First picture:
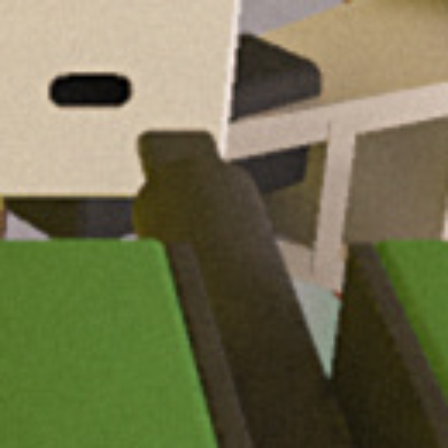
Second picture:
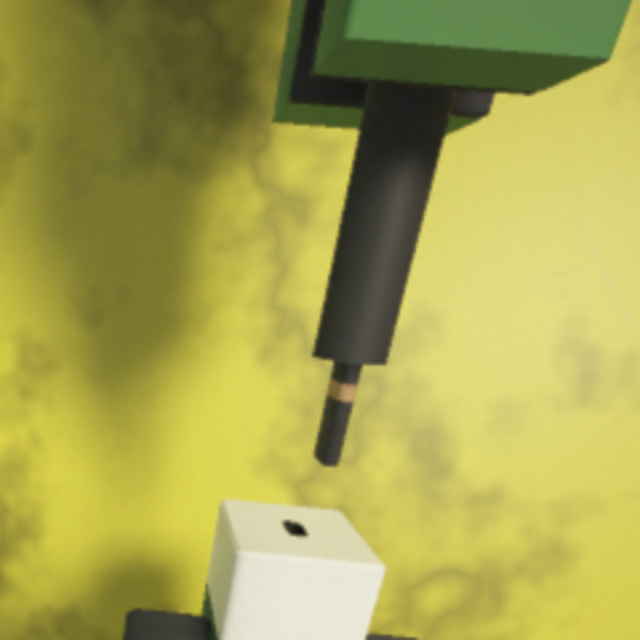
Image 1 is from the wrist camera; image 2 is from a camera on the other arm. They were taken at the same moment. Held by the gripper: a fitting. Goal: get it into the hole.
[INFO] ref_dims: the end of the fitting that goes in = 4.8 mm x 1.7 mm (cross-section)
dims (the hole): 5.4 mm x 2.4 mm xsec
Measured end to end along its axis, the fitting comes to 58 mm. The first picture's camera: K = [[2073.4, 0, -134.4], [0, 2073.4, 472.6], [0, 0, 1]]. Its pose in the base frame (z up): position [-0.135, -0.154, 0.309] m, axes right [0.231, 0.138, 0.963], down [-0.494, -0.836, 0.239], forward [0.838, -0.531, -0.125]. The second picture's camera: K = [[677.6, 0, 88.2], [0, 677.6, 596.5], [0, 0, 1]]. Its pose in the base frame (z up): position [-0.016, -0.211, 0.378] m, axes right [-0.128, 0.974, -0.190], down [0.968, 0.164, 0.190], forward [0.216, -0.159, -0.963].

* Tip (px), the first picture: [174, 141]
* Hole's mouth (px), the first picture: [90, 91]
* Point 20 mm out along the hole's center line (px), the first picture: [123, 229]
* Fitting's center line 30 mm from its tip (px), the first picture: [254, 398]
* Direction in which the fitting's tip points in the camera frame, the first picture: [0.00, -0.54, 0.84]
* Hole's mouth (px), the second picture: [295, 528]
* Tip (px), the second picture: [325, 461]
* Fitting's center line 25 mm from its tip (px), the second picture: [394, 162]
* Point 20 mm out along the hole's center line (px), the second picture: [338, 333]
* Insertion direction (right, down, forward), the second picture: [-0.08, 0.90, 0.43]
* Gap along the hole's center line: 8.6 mm
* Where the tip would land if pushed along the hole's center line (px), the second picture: [305, 542]
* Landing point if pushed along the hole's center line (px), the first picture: [157, 86]
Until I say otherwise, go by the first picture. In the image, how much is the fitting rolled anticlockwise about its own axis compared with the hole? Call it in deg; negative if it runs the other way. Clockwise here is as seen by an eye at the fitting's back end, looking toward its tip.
0
